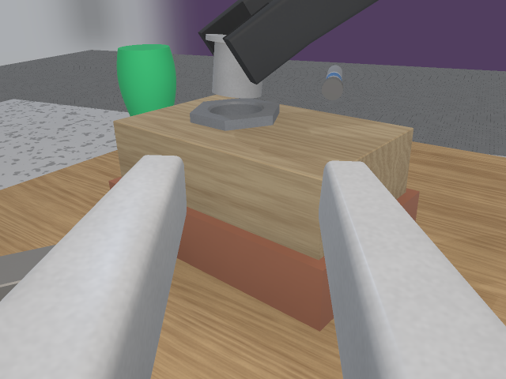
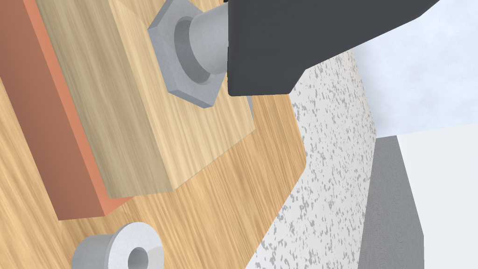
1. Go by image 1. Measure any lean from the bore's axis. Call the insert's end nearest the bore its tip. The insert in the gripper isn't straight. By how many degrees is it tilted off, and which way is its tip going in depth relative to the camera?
3°, tip toward the camera
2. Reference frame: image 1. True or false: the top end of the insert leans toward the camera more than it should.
False
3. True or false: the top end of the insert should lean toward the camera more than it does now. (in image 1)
True
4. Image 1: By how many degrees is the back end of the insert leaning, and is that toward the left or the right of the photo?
6°, toward the right.
